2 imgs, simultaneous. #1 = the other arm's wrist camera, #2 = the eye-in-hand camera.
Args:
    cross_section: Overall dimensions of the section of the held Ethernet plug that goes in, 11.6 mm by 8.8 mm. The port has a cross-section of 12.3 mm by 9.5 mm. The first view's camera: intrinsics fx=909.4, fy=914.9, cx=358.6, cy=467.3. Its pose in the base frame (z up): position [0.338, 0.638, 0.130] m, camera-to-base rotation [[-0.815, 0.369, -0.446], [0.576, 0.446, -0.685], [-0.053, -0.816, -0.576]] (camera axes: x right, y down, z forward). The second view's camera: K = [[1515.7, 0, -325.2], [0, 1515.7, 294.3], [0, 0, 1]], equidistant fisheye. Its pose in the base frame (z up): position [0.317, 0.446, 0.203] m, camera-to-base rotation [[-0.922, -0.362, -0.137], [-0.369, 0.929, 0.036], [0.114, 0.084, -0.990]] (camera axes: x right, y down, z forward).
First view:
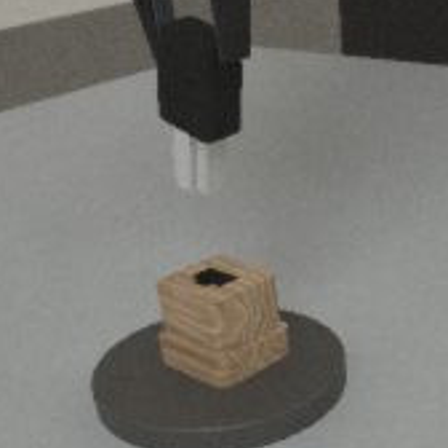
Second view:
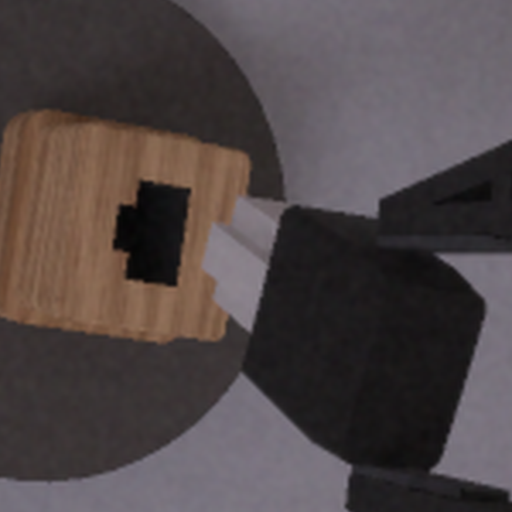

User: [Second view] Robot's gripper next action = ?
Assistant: Swing the held Ethernet plug's tail end 14° up in the image and 2° away from the camera, pivoting on its tip. Shift the held Ethernet plug 0.7 mm up in the image and 0.7 mm away from the camera. Then push it straight in.
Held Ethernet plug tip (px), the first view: (199, 182)
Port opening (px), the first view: (215, 276)
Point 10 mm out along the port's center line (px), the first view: (209, 241)
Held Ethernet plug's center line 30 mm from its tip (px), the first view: (199, 62)
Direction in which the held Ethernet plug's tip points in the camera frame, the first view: [-0.12, 0.69, 0.71]
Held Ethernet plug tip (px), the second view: (251, 250)
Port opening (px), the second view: (158, 233)
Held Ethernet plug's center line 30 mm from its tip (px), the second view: (380, 352)
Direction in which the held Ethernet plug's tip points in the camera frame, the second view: [-0.05, -0.33, 0.94]
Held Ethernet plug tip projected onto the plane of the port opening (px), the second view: (152, 238)
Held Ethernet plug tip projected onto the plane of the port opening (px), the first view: (214, 278)
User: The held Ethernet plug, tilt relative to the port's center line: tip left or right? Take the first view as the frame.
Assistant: Left
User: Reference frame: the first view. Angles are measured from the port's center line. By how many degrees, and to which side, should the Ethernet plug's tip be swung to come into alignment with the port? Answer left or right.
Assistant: 8 degrees, right
